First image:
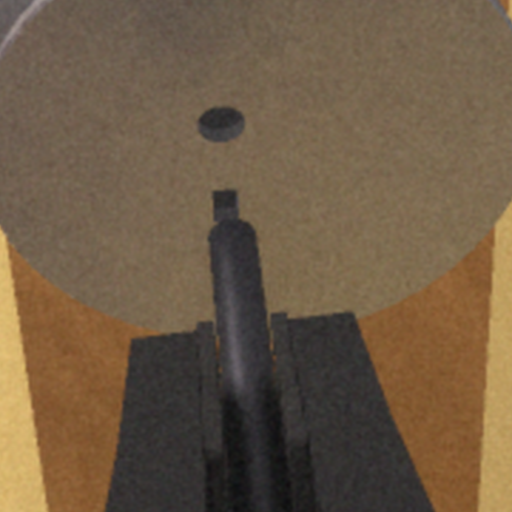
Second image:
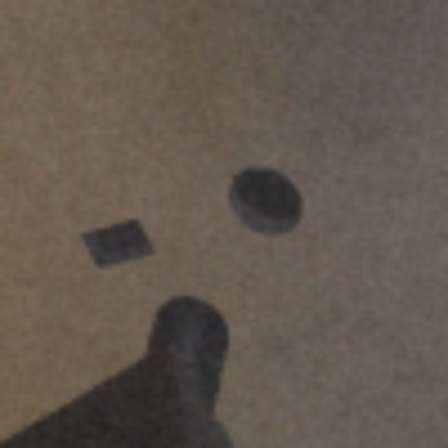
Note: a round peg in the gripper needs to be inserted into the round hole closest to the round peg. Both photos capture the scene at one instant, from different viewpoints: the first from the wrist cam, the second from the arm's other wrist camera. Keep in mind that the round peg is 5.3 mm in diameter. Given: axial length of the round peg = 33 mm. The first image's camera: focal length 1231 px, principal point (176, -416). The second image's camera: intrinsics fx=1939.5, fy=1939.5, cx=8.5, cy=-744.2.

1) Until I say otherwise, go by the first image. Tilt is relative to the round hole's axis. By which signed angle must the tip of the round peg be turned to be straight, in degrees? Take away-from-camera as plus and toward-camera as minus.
-4°
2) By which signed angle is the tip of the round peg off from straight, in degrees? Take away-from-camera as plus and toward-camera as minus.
+4°
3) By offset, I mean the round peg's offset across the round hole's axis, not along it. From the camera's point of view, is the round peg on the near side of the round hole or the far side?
The far side.
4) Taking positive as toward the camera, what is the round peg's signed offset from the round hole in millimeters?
-3.0 mm
